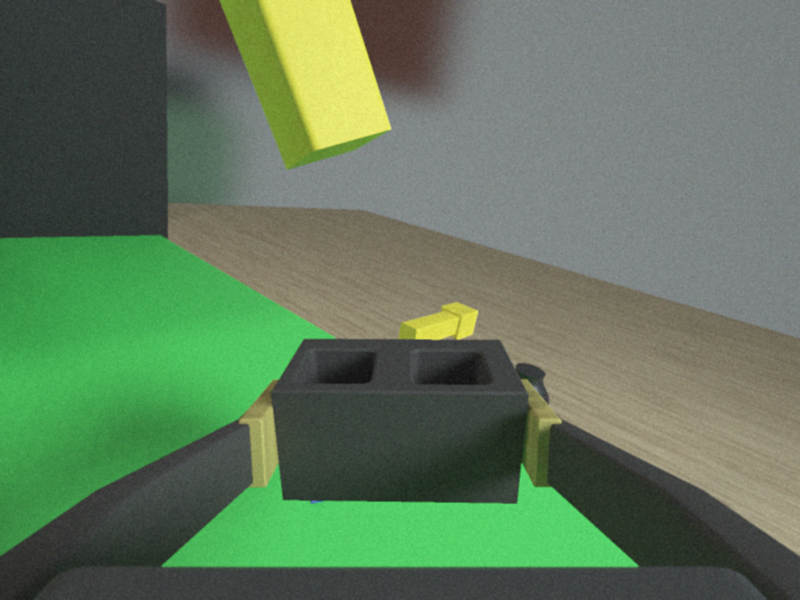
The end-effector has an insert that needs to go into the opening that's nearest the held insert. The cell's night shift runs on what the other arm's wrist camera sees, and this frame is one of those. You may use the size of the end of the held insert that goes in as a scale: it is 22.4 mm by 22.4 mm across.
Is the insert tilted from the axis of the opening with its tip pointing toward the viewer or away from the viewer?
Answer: Toward

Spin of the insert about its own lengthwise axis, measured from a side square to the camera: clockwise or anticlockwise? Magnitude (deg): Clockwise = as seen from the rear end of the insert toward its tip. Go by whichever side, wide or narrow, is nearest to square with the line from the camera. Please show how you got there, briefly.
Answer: Across its tip, its midline runs from [297, 161] to [373, 140]
Square to the camera, that would run from [295, 164] to [378, 136]
So it's rolled about 27° anticlockwise
=> Anticlockwise, 27 degrees

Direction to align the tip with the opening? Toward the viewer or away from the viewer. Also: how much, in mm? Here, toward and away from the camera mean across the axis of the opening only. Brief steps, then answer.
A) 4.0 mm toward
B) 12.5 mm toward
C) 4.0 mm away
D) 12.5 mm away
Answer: Tip at [337, 150], opening at [337, 364]
Gap along the axis ≈ 66.6 mm
Pushed straight in, it lands at [348, 381]
Its miss has a component of 18.4 px toward the viewer
Scale that way ≈ 1.47 px/mm
Offset = 18.4 / 1.47 = 12.5 mm
=> D

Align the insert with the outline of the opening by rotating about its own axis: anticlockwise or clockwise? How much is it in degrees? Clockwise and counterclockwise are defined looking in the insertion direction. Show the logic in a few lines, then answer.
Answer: Across its tip, its midline runs from [297, 161] to [373, 140]
Matched to the opening, that would run from [296, 165] to [378, 135]
So it's rolled about 35° anticlockwise
=> Clockwise, 35 degrees

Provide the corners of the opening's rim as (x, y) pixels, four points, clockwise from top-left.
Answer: [309, 348], [376, 349], [370, 382], [291, 382]

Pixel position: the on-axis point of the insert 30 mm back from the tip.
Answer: [291, 23]

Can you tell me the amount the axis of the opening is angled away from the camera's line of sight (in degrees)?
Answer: 64 degrees

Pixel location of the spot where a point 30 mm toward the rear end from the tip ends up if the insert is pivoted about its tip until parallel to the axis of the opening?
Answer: [330, 14]
